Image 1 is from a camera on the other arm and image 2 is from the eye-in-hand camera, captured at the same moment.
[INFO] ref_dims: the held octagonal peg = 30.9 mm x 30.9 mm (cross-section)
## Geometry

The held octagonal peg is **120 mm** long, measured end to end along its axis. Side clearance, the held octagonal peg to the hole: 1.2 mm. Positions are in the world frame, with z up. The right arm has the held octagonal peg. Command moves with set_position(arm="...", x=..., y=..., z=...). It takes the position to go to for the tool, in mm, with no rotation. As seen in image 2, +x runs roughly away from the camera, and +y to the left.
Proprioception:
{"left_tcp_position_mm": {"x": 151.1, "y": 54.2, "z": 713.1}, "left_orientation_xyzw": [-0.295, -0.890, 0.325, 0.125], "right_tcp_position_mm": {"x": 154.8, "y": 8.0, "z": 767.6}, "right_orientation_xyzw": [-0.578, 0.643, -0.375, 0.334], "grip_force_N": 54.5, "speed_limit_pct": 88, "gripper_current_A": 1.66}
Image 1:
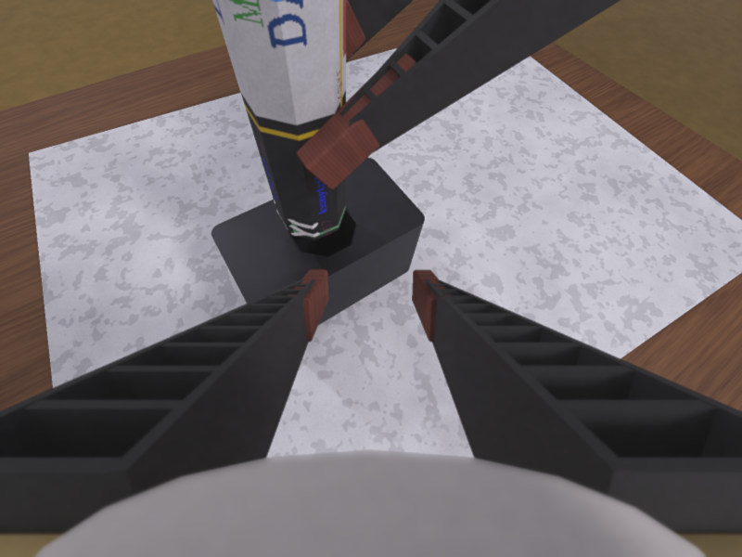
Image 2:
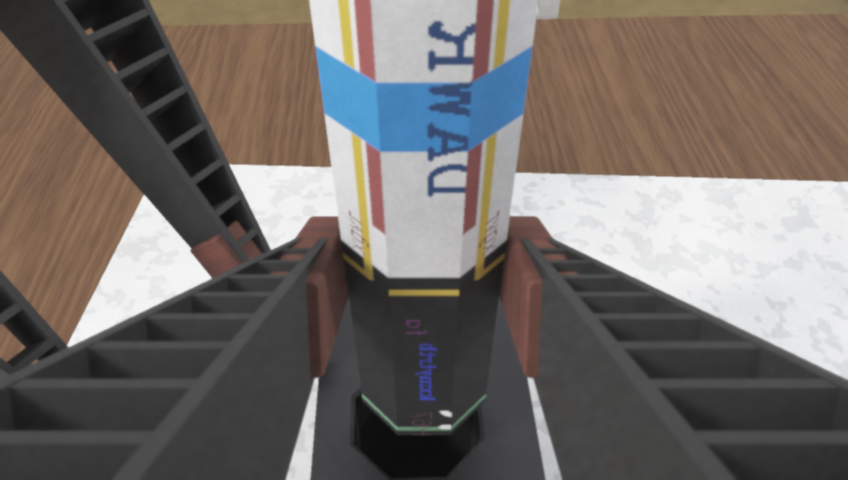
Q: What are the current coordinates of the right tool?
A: {"x": 154.8, "y": 8.0, "z": 767.6}
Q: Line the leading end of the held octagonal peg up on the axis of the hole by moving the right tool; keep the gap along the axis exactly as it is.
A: set_position(arm="right", x=151.4, y=10.3, z=767.6)
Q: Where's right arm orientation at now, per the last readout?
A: [-0.578, 0.643, -0.375, 0.334]
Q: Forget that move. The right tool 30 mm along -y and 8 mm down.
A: set_position(arm="right", x=154.8, y=-22.0, z=759.6)
